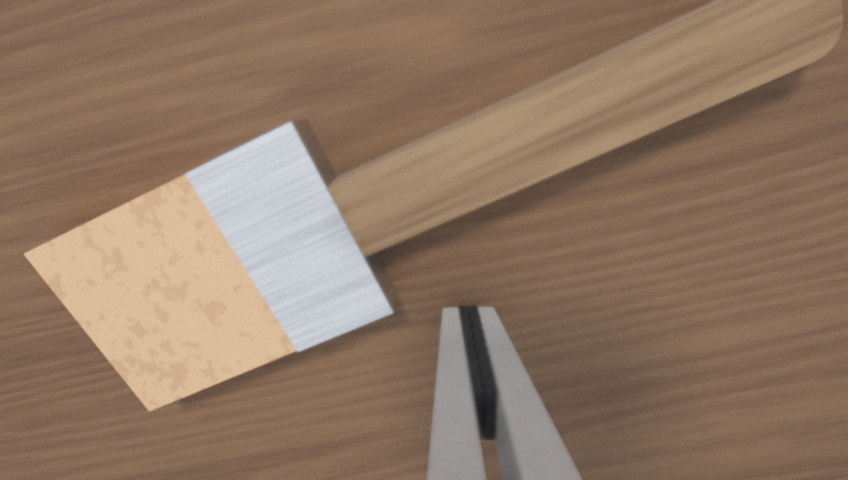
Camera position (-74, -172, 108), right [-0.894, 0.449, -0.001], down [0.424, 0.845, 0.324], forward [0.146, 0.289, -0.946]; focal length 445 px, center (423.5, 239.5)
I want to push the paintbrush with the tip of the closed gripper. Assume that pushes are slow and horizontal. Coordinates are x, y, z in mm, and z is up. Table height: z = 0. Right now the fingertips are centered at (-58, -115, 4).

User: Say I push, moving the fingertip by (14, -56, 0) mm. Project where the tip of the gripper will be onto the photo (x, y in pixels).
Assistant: (311, 156)

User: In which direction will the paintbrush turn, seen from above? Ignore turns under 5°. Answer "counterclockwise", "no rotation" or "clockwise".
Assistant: counterclockwise

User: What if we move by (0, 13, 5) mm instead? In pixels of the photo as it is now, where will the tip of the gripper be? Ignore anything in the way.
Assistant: (489, 373)
